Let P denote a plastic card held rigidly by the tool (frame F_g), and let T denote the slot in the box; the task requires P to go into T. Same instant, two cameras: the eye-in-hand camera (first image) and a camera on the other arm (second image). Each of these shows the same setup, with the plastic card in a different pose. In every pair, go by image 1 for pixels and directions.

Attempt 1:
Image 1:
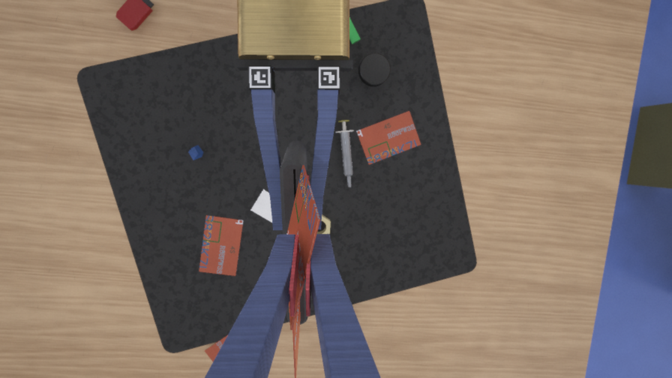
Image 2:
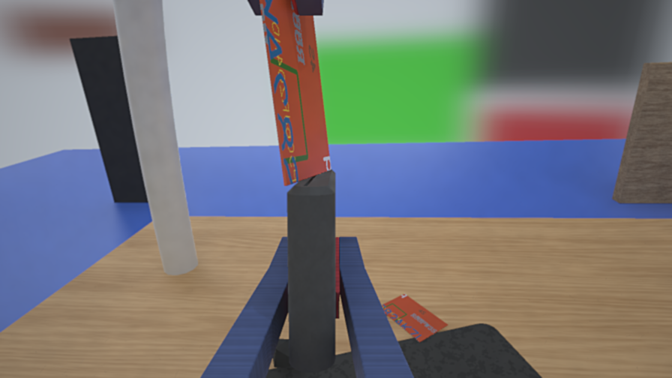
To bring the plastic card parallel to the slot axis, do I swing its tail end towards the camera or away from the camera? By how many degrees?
2° away
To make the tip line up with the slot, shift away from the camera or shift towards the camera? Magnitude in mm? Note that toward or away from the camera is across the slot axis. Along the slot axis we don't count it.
3.6 mm away
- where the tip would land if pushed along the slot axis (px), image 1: (294, 203)

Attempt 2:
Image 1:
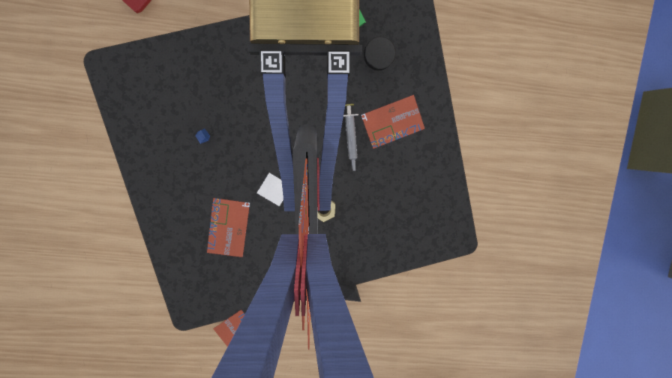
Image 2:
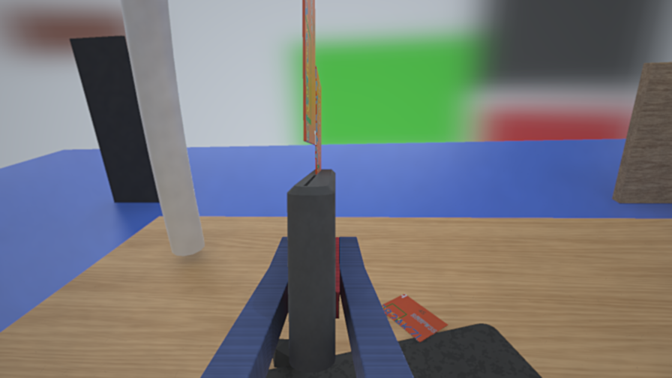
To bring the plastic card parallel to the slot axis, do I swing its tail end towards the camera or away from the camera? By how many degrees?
0°
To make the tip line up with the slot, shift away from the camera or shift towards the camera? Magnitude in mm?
0.0 mm
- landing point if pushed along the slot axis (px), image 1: (307, 190)

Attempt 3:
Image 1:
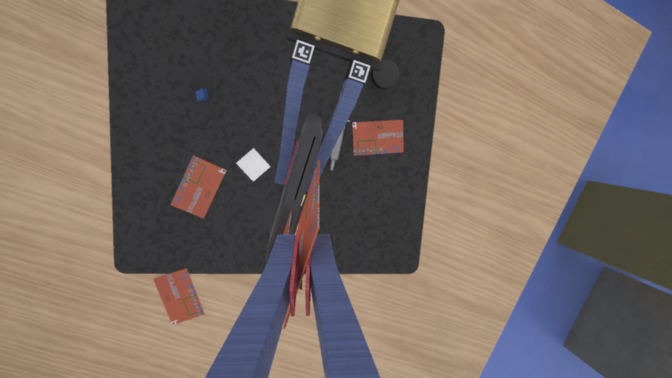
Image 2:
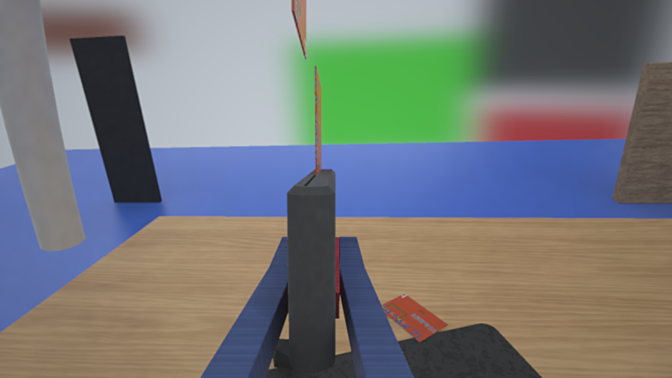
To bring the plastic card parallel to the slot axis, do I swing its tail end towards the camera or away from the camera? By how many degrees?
0°
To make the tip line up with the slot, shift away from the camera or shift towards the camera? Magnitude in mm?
0.7 mm towards
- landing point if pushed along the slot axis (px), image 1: (309, 170)

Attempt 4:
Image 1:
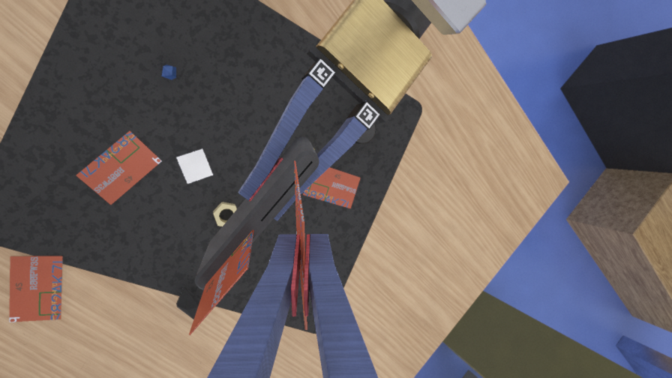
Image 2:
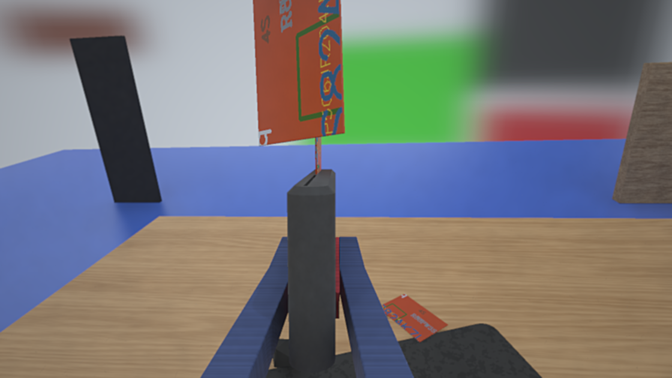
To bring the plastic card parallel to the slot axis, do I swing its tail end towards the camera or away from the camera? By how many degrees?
3° towards
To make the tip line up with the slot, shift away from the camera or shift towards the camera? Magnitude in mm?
2.2 mm towards
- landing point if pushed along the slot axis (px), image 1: (295, 193)
